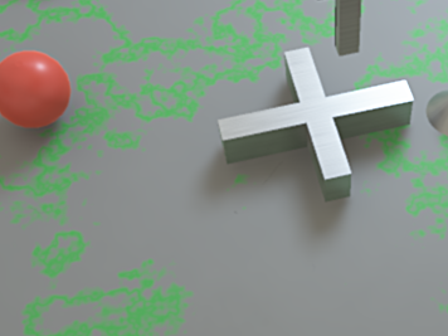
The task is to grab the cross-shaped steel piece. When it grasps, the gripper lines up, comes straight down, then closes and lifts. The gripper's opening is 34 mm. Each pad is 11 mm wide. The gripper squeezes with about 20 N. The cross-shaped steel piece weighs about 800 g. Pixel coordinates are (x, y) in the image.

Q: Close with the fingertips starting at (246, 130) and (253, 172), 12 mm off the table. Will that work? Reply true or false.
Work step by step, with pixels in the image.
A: Way in: a finger hits the cross-shaped steel piece at (236, 118).
Answer: false
